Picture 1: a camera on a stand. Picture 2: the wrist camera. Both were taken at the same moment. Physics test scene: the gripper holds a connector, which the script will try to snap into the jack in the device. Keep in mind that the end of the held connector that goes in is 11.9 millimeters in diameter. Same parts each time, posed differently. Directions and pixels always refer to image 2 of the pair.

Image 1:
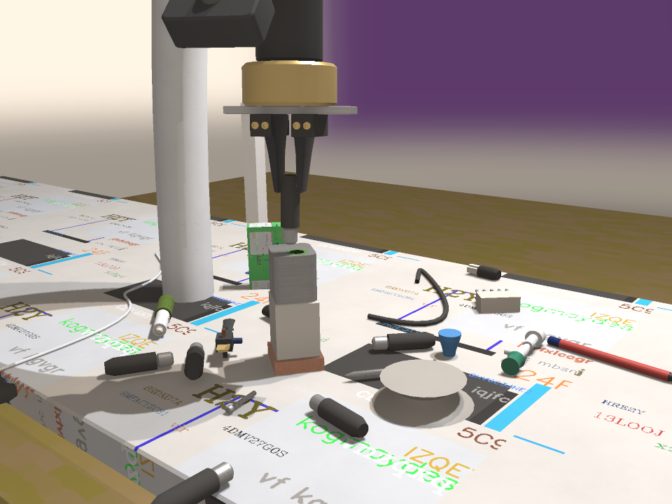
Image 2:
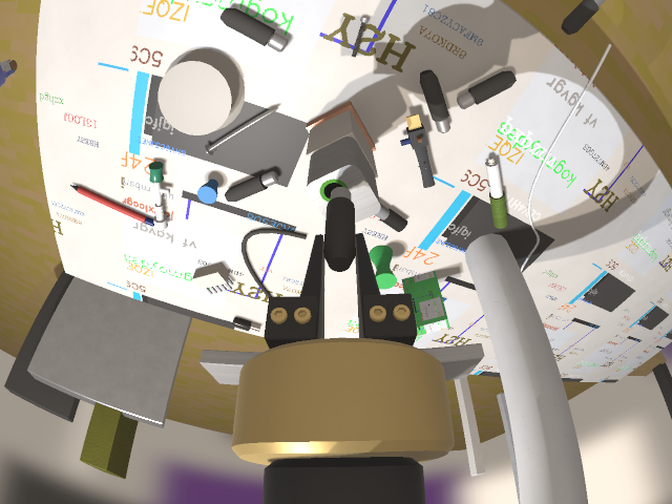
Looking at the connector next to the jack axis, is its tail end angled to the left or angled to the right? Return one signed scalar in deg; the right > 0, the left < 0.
-2
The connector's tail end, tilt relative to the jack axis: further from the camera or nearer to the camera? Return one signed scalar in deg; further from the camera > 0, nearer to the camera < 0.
+1
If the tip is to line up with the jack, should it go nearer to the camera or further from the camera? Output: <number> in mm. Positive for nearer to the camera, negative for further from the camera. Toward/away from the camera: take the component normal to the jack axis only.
-3.8
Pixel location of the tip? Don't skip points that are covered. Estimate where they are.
(340, 193)

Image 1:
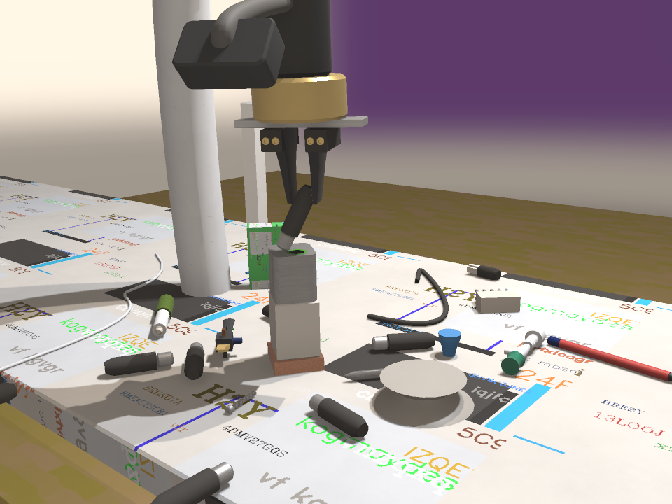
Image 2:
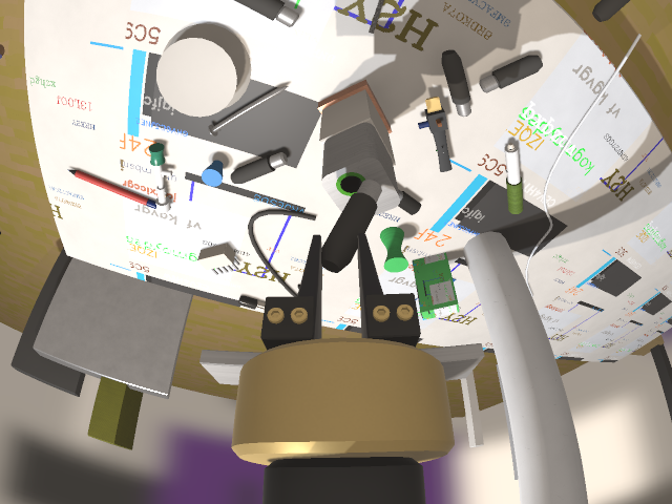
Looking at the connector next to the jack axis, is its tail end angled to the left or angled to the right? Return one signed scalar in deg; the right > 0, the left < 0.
-25
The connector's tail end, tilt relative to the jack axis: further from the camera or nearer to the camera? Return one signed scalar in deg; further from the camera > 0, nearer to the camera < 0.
+5
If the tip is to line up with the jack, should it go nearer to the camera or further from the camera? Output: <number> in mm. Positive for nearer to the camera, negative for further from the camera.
-0.3
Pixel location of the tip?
(373, 185)

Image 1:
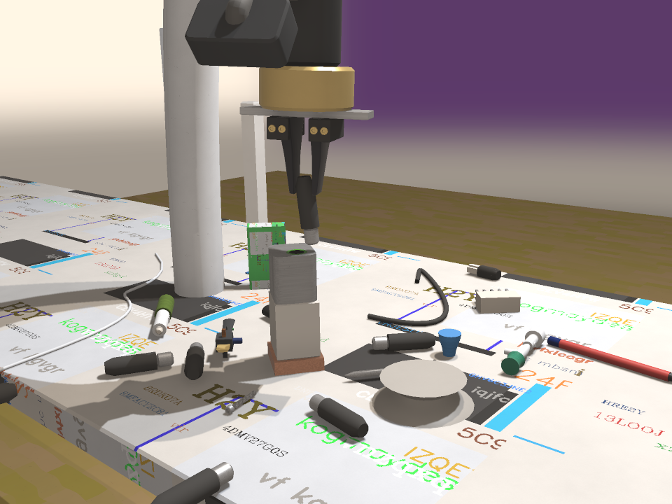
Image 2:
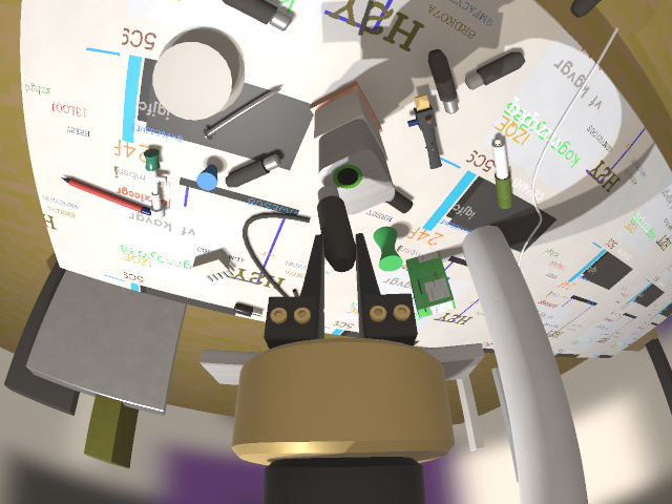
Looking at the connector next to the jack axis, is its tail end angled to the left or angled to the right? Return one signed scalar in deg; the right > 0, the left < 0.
+6
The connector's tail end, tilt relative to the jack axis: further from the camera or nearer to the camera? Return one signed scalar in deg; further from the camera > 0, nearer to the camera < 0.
-1
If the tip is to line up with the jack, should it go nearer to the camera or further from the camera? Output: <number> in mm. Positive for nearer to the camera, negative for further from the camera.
+5.1
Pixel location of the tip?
(327, 191)

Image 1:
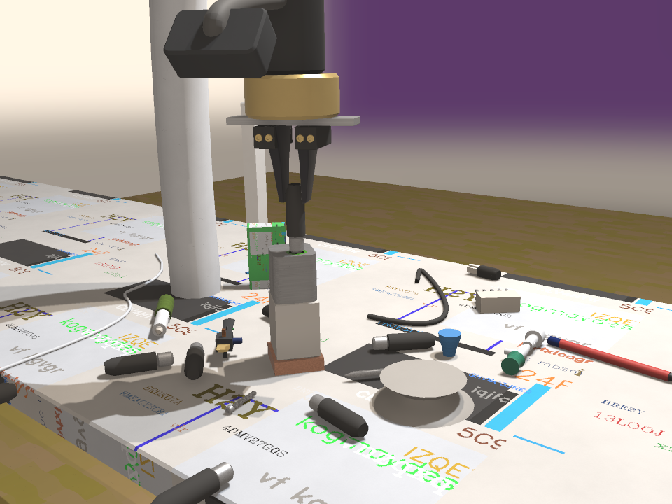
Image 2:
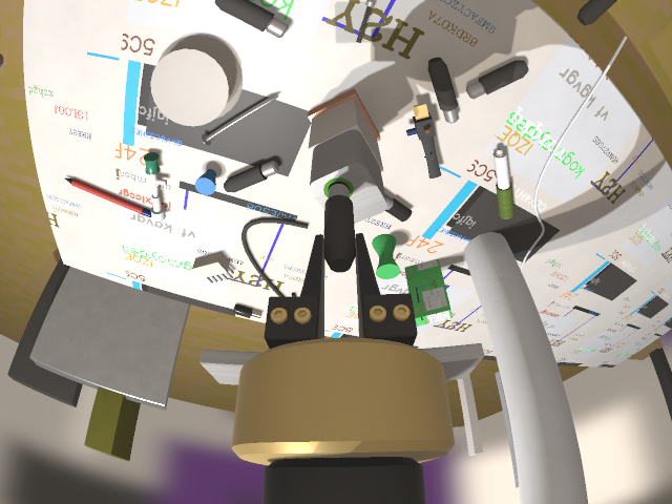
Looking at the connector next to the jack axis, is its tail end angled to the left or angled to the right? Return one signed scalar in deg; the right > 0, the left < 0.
0
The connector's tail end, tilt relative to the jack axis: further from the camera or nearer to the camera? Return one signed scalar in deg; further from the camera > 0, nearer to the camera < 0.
0
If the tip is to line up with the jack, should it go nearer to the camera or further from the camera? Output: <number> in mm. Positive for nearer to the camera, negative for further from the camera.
0.0
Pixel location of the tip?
(338, 190)

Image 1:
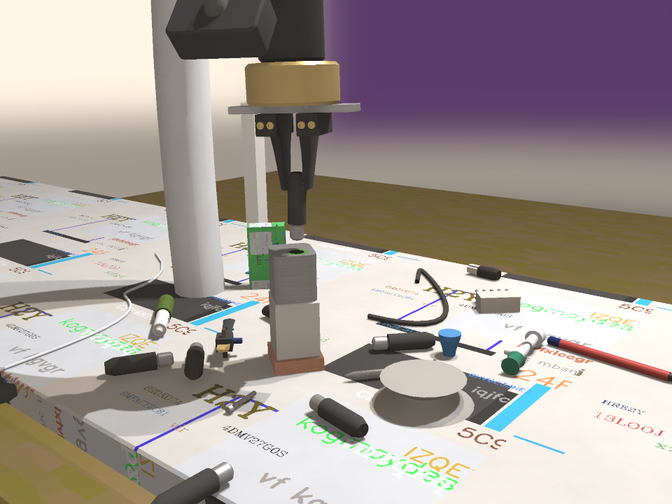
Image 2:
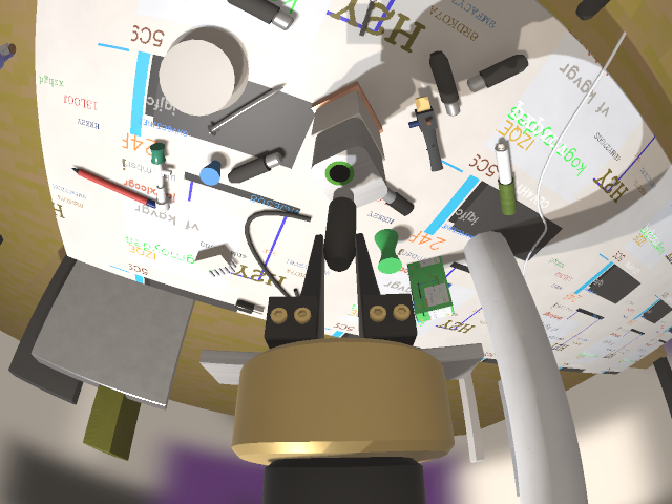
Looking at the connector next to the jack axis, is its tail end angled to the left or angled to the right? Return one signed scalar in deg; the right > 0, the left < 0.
-2
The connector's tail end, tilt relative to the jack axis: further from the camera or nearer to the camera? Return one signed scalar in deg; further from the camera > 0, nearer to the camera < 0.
-2
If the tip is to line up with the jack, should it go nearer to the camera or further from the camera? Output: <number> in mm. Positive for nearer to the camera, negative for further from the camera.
+8.5
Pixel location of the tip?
(343, 193)

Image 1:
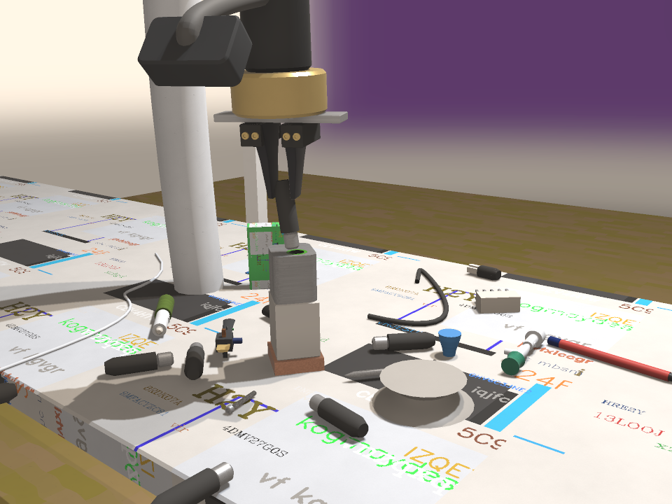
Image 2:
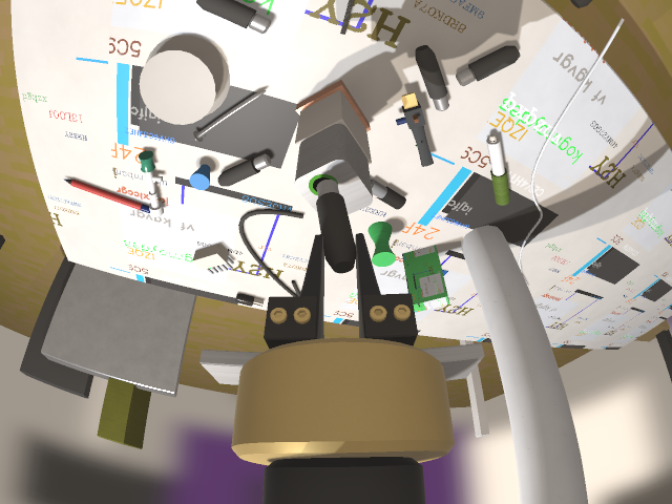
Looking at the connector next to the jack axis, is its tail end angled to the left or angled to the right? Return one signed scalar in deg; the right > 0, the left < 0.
+8
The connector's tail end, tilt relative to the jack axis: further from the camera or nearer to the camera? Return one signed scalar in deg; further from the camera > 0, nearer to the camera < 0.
+2
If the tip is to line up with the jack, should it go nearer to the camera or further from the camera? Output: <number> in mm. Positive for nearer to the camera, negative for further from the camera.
-3.7
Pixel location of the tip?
(326, 185)
